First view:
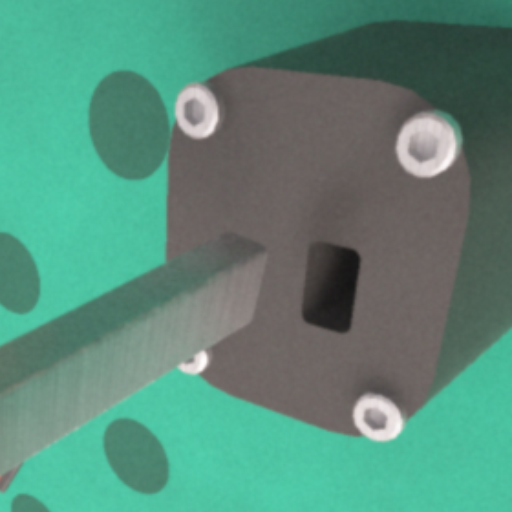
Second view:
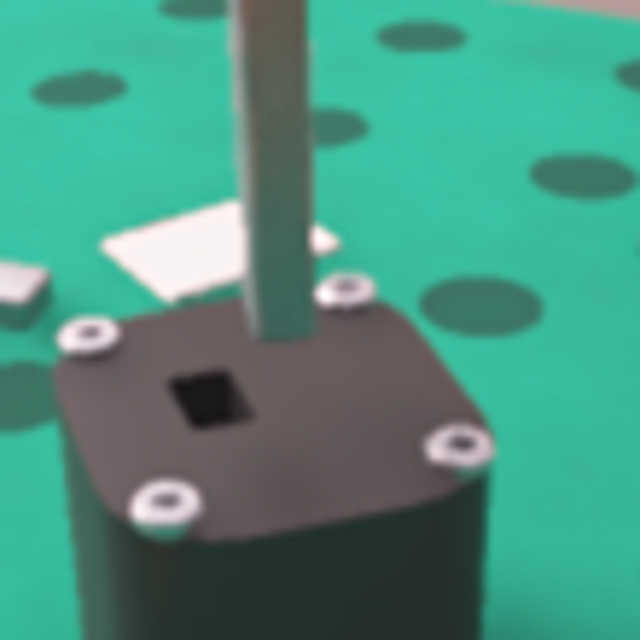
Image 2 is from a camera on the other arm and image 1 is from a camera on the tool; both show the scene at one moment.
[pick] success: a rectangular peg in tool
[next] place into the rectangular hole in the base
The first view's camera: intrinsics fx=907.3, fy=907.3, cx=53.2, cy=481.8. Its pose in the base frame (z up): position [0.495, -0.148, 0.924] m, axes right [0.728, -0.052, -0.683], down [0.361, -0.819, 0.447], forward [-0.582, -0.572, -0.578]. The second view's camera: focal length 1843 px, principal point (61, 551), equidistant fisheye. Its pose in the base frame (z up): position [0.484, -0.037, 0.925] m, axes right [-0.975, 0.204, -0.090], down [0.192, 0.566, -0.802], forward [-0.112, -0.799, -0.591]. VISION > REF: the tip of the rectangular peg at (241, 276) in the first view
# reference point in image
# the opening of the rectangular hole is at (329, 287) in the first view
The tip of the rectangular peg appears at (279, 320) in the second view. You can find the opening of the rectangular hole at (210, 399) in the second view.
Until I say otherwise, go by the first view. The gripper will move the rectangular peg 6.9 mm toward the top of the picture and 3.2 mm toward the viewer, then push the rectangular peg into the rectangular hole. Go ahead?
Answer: No. That move goes the wrong way. Twist the rectangular peg 9° anticlockwise, as seen from its tail end. Shift the rectangular peg 6.9 mm toward the bottom of the picture and 3.2 mm toward the viewer. Then guide it straight in.
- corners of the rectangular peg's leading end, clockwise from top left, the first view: (232, 234), (266, 249), (250, 316), (218, 300)
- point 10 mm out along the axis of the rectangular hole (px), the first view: (287, 315)
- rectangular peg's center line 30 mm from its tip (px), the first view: (76, 368)
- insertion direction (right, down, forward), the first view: [0.68, -0.45, 0.58]
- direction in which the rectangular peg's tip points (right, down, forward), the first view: [0.68, -0.45, 0.58]
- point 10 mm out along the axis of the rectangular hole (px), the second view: (205, 315)
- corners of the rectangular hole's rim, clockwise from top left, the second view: (163, 378), (228, 367), (258, 420), (191, 433)
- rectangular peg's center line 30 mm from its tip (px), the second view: (269, 40)
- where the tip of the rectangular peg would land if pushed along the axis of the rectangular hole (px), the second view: (282, 402)
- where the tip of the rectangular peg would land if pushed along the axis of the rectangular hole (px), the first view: (284, 251)
